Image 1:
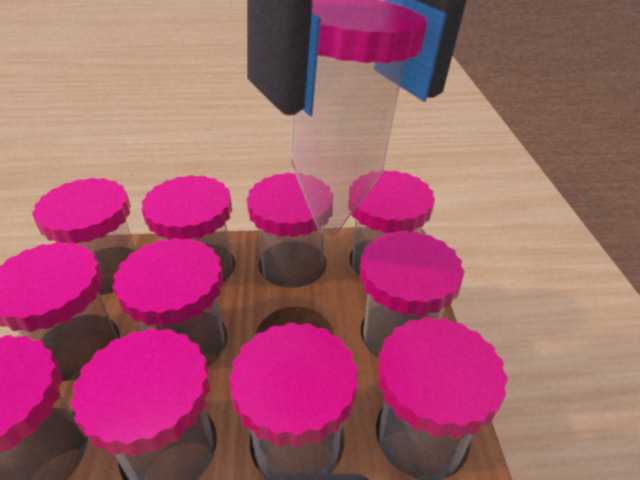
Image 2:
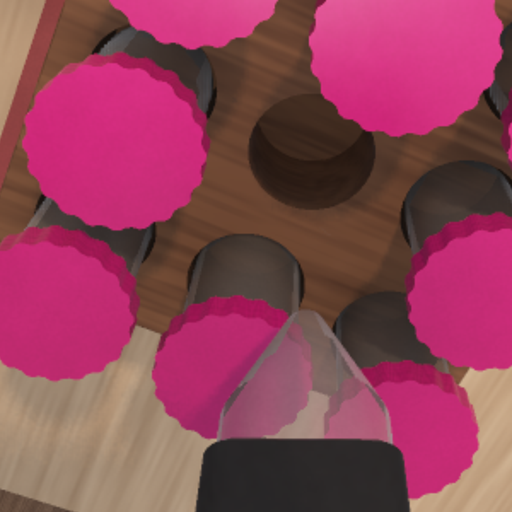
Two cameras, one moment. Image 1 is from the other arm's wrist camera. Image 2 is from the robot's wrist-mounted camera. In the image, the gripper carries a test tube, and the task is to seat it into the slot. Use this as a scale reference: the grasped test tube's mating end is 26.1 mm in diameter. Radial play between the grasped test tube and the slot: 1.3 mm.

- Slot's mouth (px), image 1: (294, 336)
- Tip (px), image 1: (328, 228)
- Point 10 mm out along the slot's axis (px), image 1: (293, 318)
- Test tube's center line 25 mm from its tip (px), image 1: (337, 156)
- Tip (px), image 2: (305, 323)
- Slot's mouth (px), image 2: (311, 153)
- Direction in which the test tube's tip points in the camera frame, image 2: [0.00, -0.48, 0.88]
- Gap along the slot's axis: 46.5 mm
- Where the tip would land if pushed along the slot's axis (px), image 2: (307, 202)
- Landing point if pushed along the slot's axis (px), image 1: (325, 325)
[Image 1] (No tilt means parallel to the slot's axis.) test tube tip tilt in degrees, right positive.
-5
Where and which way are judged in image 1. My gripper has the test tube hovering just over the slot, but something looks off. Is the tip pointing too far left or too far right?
Too far left.
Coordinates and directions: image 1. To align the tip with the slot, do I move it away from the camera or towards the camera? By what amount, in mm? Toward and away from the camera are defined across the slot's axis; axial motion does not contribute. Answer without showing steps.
4.8 mm towards
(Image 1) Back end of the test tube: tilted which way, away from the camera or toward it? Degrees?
Away from the camera, 3°
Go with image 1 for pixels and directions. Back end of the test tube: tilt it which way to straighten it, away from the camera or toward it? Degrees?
Toward the camera, 3°
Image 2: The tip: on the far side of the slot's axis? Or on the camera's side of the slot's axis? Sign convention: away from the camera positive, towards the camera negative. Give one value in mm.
12.5
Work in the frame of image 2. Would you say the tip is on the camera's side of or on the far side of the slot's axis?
Far side
